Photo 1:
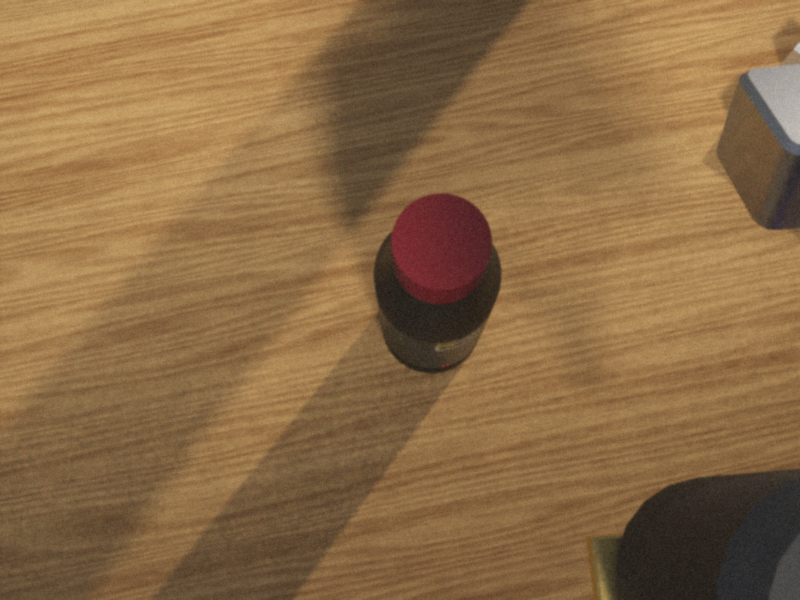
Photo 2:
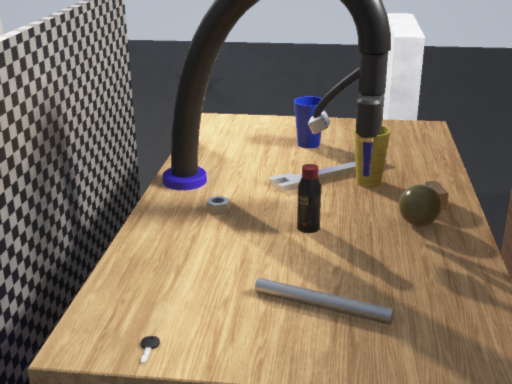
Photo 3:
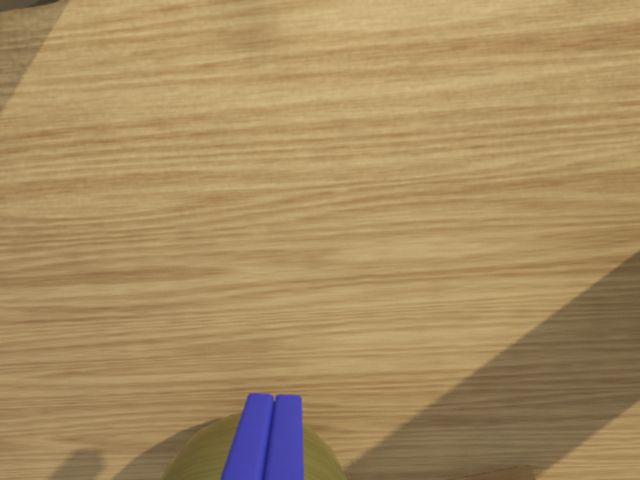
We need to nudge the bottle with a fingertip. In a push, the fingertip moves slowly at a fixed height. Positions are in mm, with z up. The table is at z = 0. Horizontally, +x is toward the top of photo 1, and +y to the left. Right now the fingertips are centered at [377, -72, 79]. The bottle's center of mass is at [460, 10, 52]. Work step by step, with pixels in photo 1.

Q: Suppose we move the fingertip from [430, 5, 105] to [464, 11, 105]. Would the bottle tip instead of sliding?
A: Center of mass: [434, 295]
Path: [458, 354] to [438, 238]
The push is 105 mm up, and the edge of the base is 20 mm past the center of mass.
Tipping takes table friction over about 0.2, and most tables have more.
Answer: Yes.
